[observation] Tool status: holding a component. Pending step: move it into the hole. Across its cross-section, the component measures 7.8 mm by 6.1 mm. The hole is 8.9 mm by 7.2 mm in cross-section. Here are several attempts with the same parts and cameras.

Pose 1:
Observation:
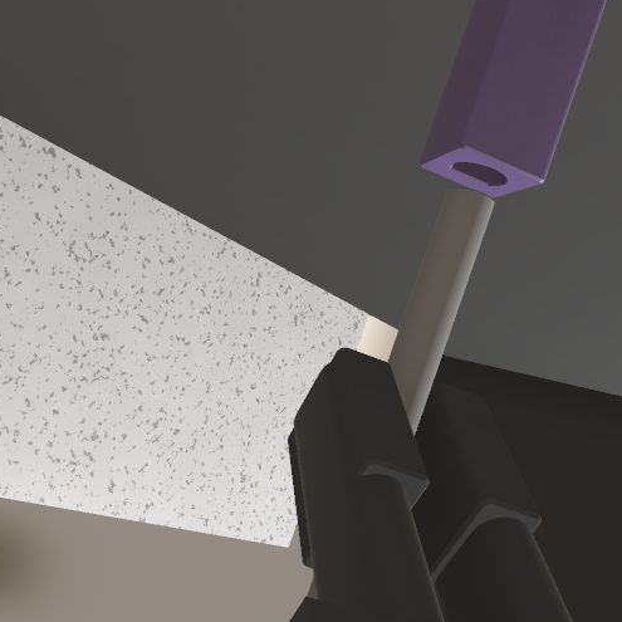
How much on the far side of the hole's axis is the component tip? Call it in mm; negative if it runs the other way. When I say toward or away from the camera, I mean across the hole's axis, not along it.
0.0
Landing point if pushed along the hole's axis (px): [478, 174]
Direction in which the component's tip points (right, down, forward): [0.33, -0.95, 0.00]

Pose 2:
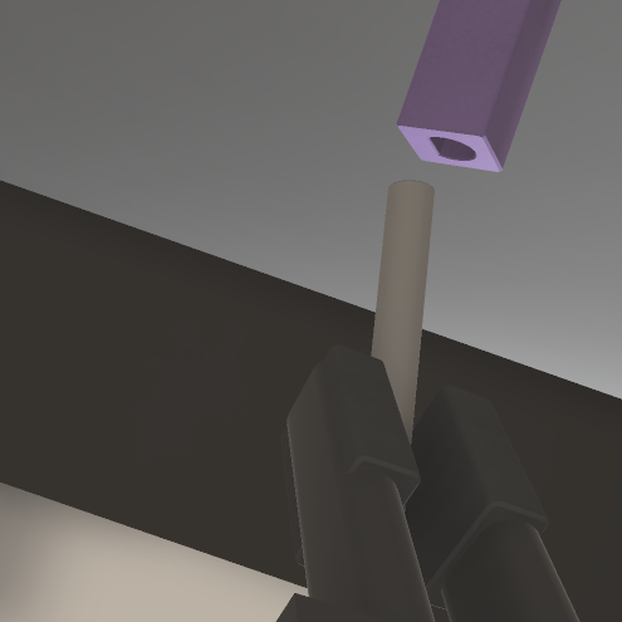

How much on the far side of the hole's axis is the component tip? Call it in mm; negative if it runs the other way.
-3.3
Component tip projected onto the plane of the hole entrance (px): [429, 136]
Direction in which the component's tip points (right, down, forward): [0.12, -0.98, 0.13]

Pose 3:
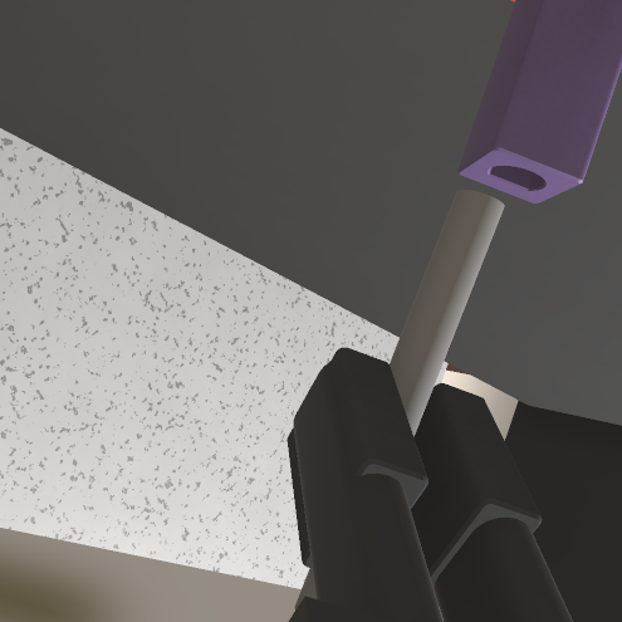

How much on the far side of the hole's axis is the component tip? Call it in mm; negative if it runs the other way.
-2.2
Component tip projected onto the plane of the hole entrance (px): [491, 166]
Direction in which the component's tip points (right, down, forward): [0.36, -0.93, -0.04]

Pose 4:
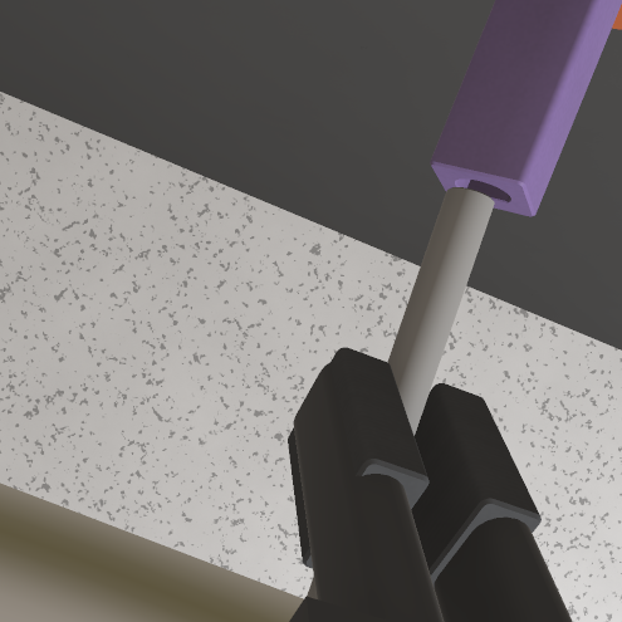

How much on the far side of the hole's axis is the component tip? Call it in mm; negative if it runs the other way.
-0.6
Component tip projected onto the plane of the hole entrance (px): [474, 187]
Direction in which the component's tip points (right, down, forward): [0.33, -0.95, 0.00]

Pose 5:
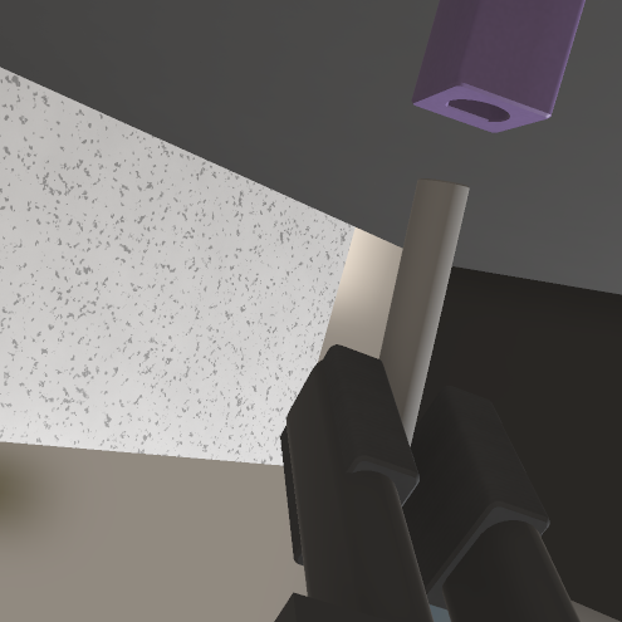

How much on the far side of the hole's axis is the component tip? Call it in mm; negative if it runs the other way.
3.7
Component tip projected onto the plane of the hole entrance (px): [463, 115]
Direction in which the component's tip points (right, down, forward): [0.17, -0.96, -0.20]
